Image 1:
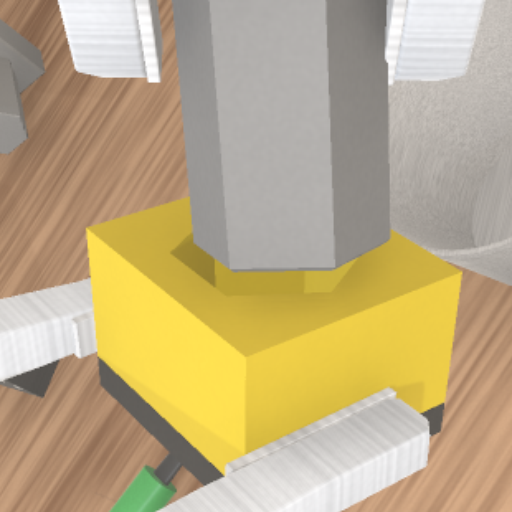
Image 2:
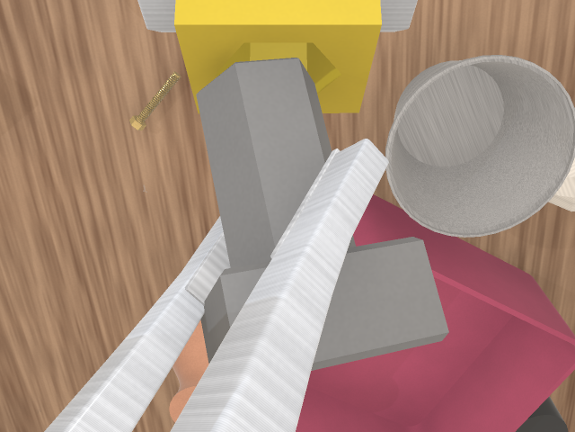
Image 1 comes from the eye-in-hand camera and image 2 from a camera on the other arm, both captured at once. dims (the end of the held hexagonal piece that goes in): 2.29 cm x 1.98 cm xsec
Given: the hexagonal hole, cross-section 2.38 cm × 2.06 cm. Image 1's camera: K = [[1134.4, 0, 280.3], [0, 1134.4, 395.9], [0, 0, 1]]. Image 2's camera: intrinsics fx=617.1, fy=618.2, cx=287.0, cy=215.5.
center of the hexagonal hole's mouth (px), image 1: (269, 249)
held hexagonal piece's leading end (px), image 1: (291, 245)
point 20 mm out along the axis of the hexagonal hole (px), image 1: (272, 87)
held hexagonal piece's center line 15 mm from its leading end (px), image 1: (284, 114)
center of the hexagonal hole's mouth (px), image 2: (278, 74)
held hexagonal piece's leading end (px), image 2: (256, 86)
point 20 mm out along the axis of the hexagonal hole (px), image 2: (279, 173)
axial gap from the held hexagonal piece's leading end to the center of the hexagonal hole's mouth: 2.4 mm
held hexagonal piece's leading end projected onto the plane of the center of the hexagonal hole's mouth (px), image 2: (256, 74)
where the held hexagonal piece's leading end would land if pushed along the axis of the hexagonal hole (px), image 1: (290, 263)

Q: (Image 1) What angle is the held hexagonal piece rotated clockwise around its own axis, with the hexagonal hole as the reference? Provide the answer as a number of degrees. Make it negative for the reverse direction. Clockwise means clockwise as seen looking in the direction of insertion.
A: +12

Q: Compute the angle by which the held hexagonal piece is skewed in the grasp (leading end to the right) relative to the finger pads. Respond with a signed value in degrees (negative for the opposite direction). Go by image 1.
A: +4

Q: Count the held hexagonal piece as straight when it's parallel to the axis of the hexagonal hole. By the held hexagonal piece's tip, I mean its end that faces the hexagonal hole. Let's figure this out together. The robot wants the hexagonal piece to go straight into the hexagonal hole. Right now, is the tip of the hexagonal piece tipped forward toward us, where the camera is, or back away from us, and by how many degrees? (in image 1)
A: Forward toward us, 12 degrees.

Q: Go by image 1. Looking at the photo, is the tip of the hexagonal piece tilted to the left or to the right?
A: To the right.

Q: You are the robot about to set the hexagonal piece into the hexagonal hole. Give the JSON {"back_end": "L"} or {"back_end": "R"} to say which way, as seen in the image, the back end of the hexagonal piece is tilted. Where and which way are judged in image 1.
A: {"back_end": "L"}

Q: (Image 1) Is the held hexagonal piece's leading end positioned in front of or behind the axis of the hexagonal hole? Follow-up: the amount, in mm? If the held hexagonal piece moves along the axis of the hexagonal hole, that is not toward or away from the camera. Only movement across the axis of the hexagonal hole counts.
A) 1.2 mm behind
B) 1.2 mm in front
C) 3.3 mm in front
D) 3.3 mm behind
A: C

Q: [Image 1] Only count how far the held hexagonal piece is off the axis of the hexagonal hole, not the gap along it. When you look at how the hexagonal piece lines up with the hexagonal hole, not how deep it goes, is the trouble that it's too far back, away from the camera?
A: No
